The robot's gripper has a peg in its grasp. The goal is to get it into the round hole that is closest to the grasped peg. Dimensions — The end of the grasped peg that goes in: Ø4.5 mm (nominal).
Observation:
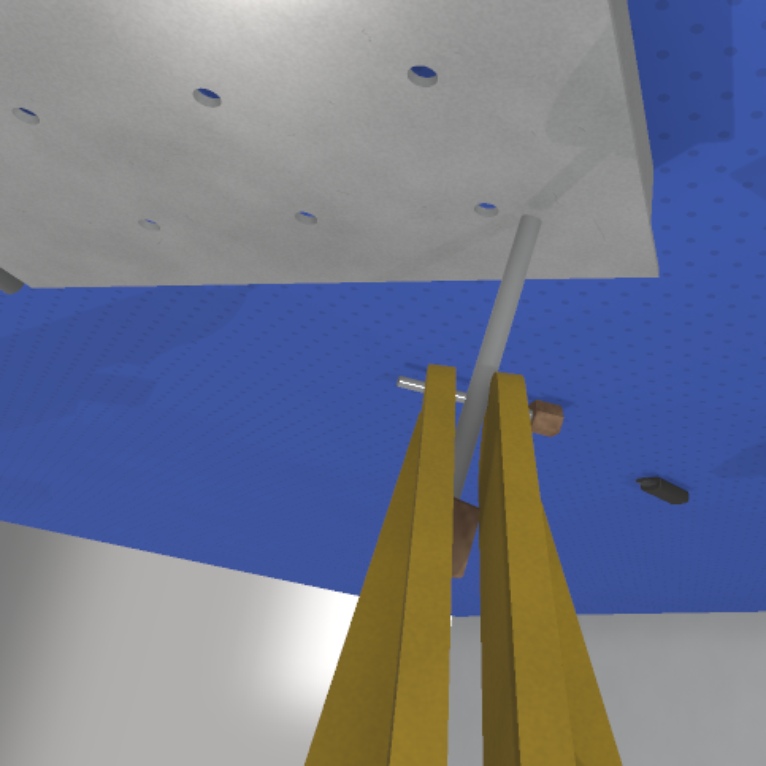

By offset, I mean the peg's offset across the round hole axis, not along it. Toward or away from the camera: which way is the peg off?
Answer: Toward the camera

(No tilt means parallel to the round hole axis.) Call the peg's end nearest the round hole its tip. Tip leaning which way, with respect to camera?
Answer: Toward the camera.

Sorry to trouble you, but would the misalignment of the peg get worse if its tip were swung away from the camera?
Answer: No

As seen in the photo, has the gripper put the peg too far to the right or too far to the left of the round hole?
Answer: It has put it too far to the right.

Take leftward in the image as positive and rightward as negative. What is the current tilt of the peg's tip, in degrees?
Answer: -9°
